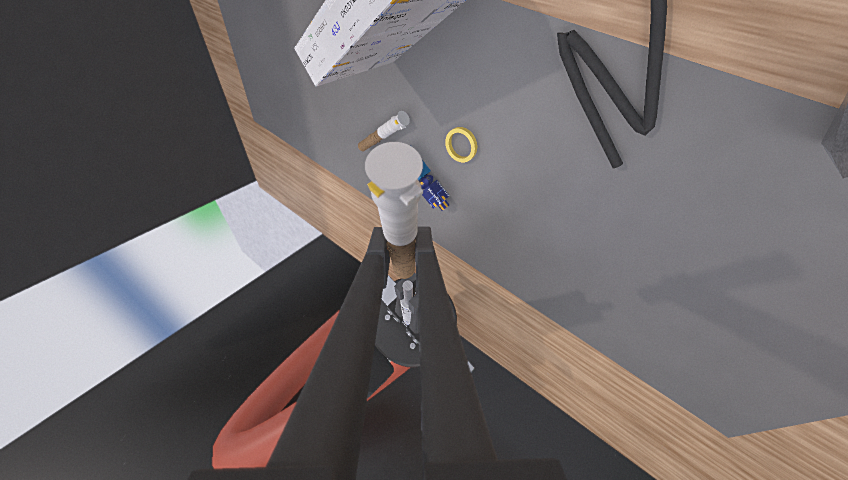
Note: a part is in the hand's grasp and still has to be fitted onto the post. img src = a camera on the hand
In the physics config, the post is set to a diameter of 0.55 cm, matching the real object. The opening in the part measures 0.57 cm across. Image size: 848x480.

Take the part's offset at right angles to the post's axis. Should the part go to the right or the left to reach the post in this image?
The right
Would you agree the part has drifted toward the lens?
No
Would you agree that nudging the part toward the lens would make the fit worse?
No
